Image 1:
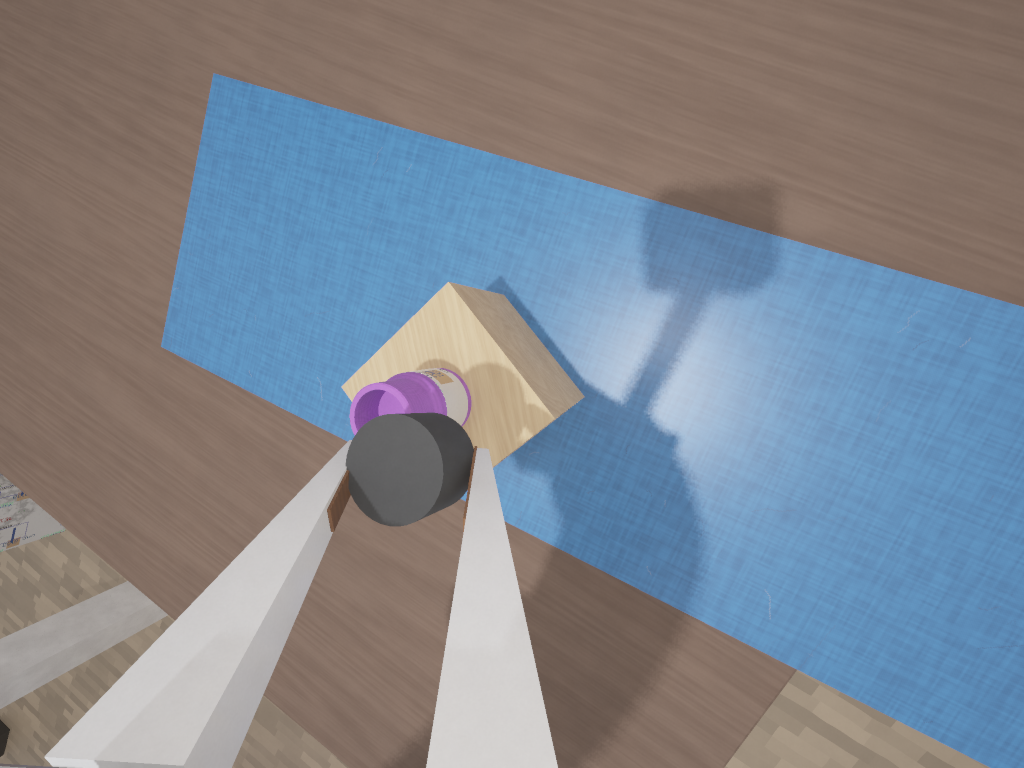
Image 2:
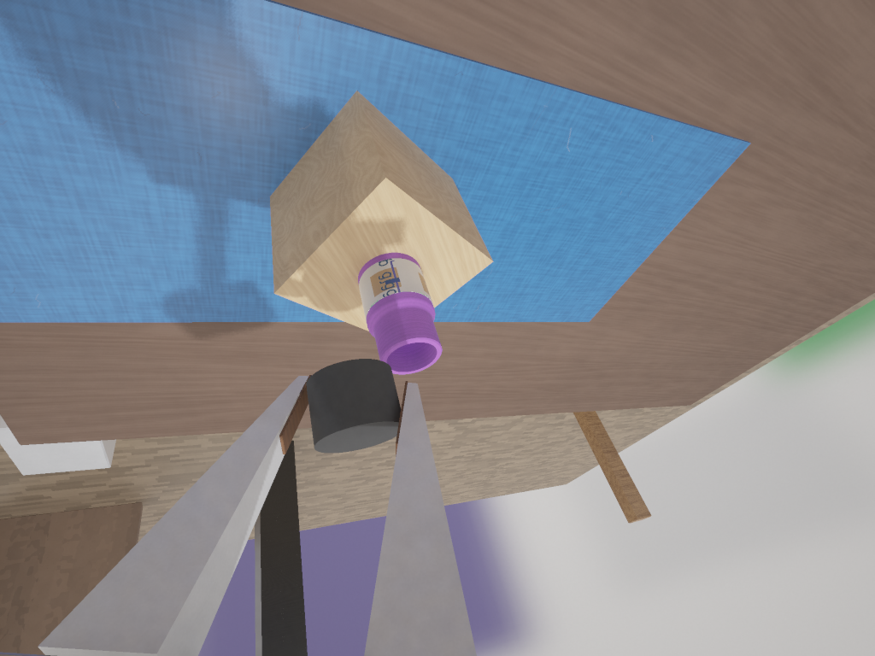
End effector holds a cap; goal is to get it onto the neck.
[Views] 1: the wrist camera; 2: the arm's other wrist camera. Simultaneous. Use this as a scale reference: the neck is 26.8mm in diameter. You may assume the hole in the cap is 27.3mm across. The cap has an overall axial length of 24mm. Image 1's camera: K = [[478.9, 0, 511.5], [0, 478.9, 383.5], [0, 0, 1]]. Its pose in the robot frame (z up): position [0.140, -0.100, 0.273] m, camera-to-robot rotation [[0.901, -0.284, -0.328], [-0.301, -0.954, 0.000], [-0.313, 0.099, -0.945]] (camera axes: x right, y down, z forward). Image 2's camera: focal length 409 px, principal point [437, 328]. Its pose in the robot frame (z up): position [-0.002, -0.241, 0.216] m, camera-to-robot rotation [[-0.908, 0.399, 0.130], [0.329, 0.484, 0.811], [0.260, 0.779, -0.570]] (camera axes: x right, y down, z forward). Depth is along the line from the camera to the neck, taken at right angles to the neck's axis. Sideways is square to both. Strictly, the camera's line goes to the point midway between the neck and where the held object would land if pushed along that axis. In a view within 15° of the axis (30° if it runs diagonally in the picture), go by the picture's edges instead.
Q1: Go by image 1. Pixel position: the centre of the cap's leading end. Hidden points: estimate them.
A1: [431, 460]

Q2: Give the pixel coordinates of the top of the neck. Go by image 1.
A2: [379, 419]

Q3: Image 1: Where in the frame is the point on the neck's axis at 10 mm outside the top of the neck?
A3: [363, 424]

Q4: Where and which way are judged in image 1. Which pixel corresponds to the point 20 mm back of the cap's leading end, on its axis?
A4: [399, 468]

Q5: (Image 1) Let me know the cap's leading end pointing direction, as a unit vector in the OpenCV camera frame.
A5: [0.31, 0.04, 0.95]

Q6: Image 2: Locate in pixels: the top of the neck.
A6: [412, 357]

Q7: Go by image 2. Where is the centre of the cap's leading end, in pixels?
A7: [350, 378]

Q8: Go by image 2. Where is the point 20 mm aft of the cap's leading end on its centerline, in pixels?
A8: [359, 428]

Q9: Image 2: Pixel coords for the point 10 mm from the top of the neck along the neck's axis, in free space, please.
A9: [417, 377]

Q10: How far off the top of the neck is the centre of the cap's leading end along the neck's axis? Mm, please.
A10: 9.1 mm

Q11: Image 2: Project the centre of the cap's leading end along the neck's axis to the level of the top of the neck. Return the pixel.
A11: [346, 358]

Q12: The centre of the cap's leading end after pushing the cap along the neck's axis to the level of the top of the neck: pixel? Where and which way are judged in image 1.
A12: [443, 454]

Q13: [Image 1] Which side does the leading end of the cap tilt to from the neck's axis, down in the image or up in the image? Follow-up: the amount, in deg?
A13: Down, 7°

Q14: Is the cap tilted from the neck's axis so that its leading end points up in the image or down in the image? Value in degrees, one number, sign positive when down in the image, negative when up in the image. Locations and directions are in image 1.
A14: 7

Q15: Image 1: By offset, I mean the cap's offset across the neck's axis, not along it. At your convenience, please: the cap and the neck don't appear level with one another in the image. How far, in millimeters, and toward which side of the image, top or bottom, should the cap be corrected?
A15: Toward the top, 20.0 mm

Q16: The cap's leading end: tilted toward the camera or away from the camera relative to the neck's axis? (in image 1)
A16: Away

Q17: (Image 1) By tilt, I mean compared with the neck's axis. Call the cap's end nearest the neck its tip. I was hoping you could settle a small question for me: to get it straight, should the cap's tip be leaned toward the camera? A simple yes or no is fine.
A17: Yes

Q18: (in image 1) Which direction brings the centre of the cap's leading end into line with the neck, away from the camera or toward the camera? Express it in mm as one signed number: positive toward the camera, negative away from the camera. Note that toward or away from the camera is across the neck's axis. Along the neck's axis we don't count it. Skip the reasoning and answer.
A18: -19.3

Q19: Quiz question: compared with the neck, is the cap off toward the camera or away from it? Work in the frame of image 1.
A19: Toward it
